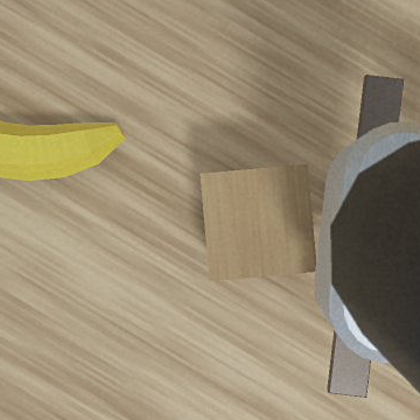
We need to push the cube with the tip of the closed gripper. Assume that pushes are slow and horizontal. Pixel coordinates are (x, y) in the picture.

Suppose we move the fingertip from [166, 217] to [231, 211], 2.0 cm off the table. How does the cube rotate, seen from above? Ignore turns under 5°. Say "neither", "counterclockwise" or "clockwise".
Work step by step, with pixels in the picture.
In the picture, it goes mostly right.
The center of mass is at [257, 221].
The push's line passes above the center of mass.
Pushing right, above the center of mass, turns it clockwise.
Answer: clockwise
